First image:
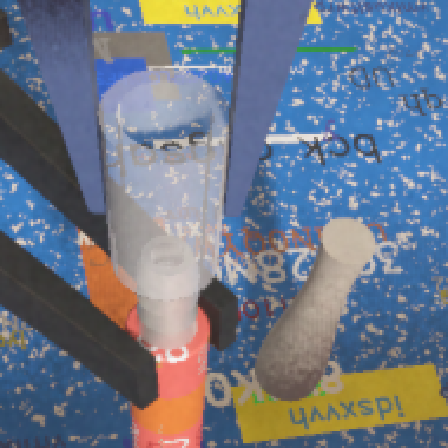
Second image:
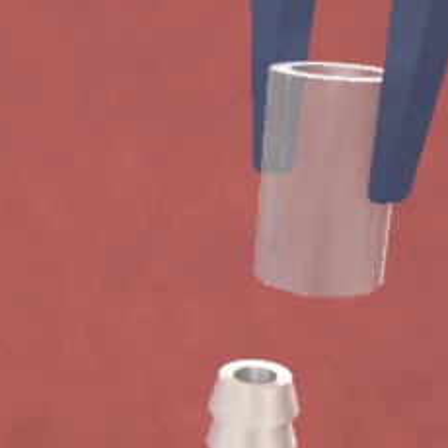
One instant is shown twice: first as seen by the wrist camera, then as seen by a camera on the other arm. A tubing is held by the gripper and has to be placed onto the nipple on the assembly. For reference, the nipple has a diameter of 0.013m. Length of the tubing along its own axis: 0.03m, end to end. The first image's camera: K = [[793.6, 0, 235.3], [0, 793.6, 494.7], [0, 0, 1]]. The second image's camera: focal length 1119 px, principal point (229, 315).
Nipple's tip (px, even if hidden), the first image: (167, 255)
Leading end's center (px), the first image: (164, 258)
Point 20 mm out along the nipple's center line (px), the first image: (167, 173)
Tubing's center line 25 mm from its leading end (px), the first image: (165, 141)
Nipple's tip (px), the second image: (255, 374)
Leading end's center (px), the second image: (317, 277)
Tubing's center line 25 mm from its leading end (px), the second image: (334, 104)
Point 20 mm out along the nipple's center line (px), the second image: (263, 239)
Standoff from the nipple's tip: 12.2 mm
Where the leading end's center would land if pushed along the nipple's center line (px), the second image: (311, 355)
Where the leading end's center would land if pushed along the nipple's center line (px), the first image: (164, 303)
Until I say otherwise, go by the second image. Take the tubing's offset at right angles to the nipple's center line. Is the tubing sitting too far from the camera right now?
Yes
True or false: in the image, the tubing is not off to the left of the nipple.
True
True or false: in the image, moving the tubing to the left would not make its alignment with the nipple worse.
True
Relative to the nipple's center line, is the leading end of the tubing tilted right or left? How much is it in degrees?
Left, 1.0 degrees
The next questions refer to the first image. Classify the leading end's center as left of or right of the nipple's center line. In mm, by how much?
Left, 0.5 mm
